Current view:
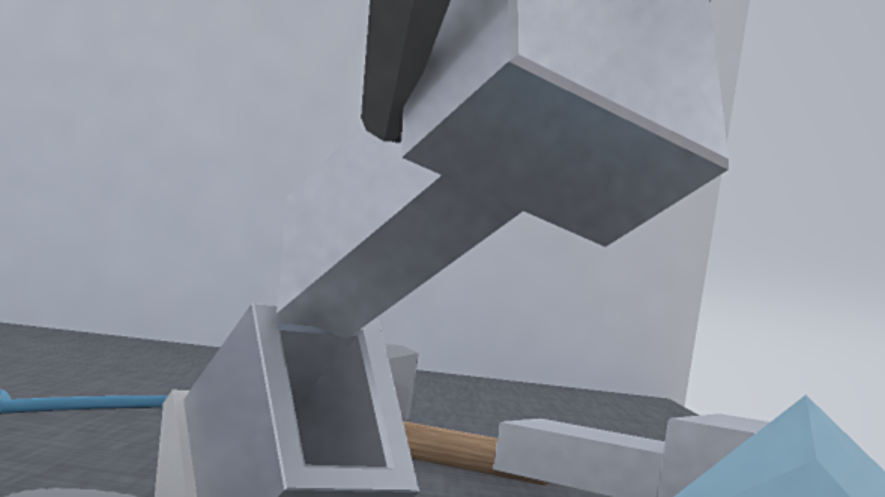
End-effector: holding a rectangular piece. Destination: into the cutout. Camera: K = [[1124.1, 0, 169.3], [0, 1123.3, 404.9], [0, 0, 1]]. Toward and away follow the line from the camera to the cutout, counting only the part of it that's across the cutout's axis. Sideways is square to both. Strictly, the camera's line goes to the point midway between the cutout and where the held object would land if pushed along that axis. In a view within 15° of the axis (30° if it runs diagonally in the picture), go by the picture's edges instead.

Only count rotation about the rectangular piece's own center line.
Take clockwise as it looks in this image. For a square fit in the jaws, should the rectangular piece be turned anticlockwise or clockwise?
anticlockwise

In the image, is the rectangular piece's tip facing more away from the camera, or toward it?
away
